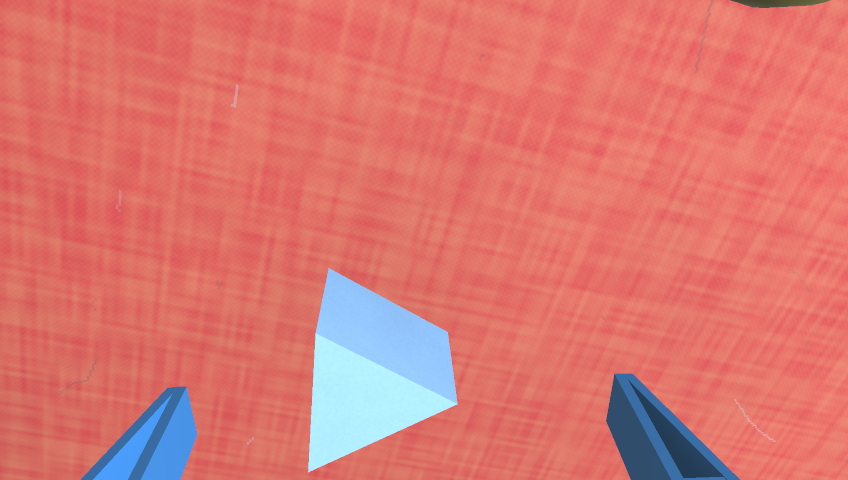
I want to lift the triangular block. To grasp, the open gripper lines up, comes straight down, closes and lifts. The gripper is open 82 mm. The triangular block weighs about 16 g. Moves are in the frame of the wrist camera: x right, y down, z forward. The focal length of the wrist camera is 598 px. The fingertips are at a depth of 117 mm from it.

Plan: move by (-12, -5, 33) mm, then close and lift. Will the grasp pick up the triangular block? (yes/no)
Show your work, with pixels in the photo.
Open fingertips: (195, 351) and (522, 342)
Their height above the table: 6 mm
Way in: clear.
The fingers overlap it by 21 mm from their tips.
Width at the pads: 32 mm
Once gripped, the pads press on it head-on.
Weight: about 16 g
Center of mass: (363, 366), 6 mm horizontally from the middle of where it's gripped
The pads can hold that.
Answer: yes
